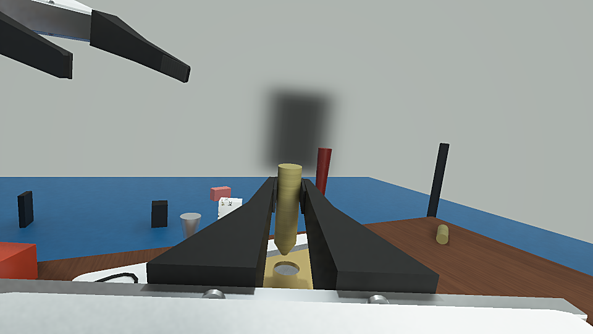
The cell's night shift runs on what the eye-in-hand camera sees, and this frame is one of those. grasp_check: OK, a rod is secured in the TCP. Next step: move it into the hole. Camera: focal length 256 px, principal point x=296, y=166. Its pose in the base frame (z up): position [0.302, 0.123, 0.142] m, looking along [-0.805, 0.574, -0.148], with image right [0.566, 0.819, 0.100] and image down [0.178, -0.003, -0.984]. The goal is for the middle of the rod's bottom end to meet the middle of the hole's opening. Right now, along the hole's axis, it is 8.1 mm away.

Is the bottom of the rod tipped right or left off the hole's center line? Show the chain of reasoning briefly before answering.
Bottom at x=284, y=253
50 mm back along its center line: x=289, y=182
If it were straight, that would be at x=291, y=180
The difference has a component of 2.2 px left
At about 1.58 px/mm, that's 2.2 / 1.58 = 1.4 mm
Its tail end leans asin(1.4 / 50) = 2° that way, so its bottom points right
So: right

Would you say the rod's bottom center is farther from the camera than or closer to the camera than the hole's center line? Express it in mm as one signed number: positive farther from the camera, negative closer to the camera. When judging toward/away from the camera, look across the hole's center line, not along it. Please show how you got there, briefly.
Bottom at x=284, y=253, hole at x=286, y=267
Gap along the axis ≈ 8.1 mm
Pushed straight in, it lands at x=283, y=265
Its miss has a component of 2.5 px farther from the camera
Scale that way ≈ 0.8 px/mm
Offset = 2.5 / 0.8 = 3.1 mm
So: 3.1

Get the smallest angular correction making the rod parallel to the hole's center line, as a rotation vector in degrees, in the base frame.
[-4, -3, 0]

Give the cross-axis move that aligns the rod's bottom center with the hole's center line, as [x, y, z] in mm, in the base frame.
[4.0, 0.3, 0.0]

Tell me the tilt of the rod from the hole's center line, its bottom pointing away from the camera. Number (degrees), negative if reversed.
4

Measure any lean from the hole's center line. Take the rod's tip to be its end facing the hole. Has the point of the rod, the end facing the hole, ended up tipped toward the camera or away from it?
Away from it

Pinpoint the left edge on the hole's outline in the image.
x=273, y=266

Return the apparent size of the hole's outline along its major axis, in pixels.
26 px

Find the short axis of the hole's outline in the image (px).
14 px

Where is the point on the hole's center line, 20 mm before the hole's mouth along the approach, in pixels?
x=289, y=239

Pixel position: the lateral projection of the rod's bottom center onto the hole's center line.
x=287, y=256

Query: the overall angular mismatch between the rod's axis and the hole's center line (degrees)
5°
